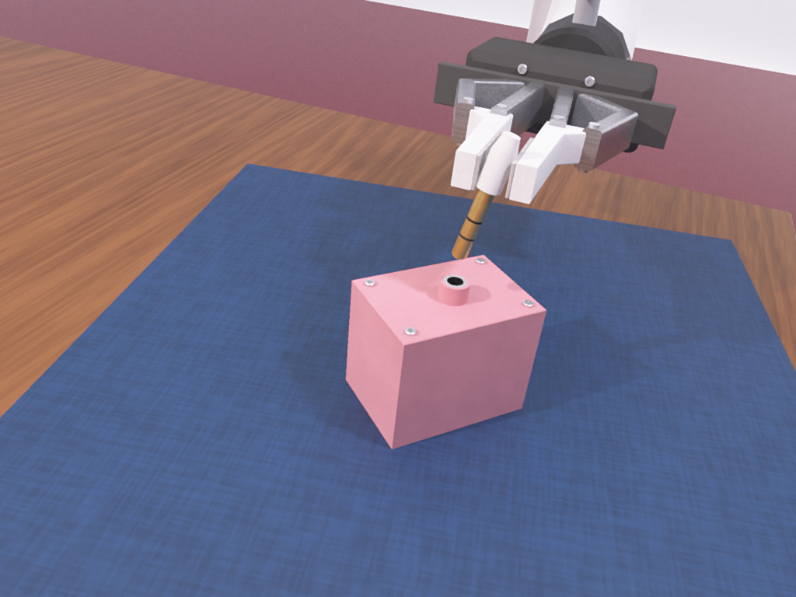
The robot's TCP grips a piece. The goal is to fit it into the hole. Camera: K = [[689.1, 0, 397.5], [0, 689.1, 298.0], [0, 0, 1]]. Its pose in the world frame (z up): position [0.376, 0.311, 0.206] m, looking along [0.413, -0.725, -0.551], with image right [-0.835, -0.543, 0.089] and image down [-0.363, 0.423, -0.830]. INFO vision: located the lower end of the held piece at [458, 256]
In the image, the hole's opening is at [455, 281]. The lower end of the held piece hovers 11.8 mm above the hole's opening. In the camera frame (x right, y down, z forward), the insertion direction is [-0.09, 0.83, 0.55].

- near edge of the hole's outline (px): [454, 285]
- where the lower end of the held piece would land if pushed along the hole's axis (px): [454, 282]
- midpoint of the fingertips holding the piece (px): [492, 177]
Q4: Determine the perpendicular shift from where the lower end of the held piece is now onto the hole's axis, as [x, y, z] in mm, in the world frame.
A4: [0.0, -0.9, 0.0]
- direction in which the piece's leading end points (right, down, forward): [-0.32, 0.80, 0.50]
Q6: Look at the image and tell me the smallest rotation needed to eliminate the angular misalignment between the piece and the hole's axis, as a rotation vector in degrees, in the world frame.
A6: [-9, 11, 0]
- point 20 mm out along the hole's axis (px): [462, 237]
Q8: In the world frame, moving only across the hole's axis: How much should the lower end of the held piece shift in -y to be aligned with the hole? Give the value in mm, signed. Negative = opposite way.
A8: 1
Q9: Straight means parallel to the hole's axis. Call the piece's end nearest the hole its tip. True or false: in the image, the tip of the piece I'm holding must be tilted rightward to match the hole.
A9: True
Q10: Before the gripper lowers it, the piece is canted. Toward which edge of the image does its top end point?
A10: Right
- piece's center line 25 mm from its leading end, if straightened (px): [467, 198]
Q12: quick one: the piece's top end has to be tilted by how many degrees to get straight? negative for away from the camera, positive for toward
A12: +4°
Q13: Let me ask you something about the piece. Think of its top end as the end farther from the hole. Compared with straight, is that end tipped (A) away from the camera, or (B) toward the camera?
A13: A
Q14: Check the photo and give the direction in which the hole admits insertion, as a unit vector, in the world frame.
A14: [0.00, 0.00, -1.00]
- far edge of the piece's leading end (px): [458, 254]
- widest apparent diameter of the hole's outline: 17 px
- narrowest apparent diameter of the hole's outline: 9 px
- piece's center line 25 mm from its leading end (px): [483, 200]
